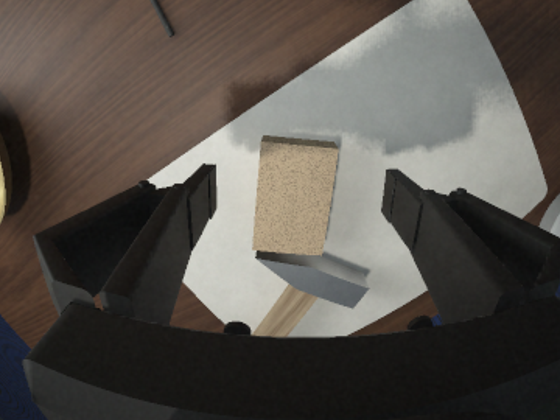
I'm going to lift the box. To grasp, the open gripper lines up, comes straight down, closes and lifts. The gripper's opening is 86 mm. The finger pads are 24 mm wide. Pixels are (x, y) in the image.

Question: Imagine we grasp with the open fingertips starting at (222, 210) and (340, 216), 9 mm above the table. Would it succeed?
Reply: Yes
